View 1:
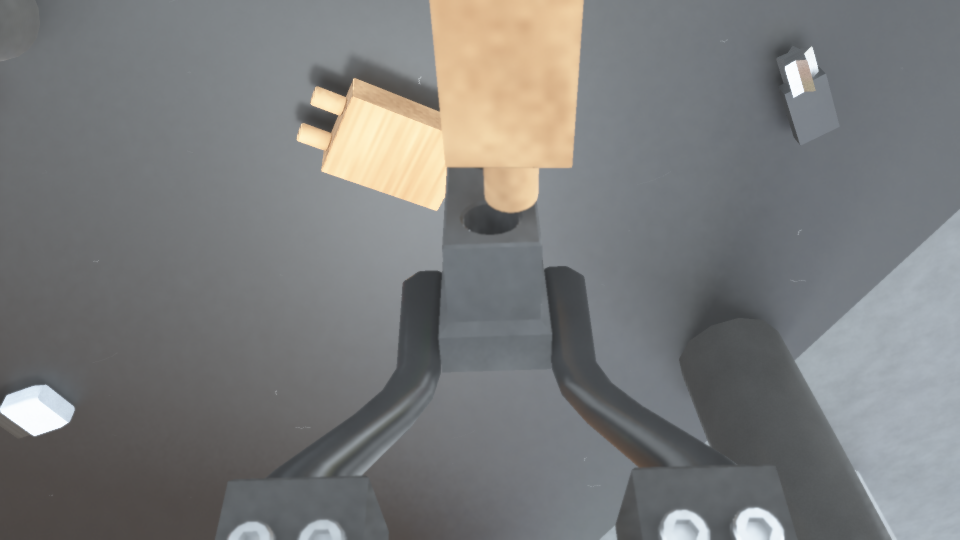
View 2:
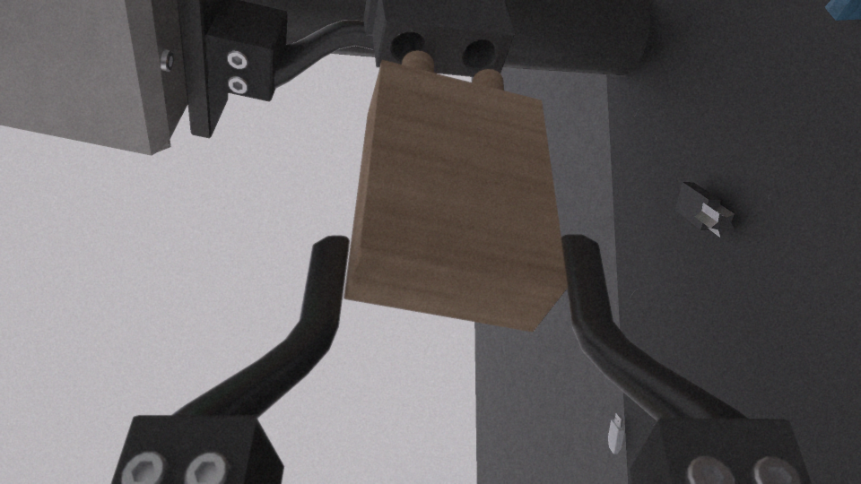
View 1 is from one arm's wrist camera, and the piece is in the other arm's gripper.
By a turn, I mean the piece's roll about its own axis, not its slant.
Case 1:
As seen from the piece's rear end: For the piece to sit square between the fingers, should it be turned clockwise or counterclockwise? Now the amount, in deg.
counterclockwise, 17.8 deg

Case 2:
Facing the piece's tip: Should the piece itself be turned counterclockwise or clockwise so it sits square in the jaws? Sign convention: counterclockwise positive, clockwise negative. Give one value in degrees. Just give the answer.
-17.8
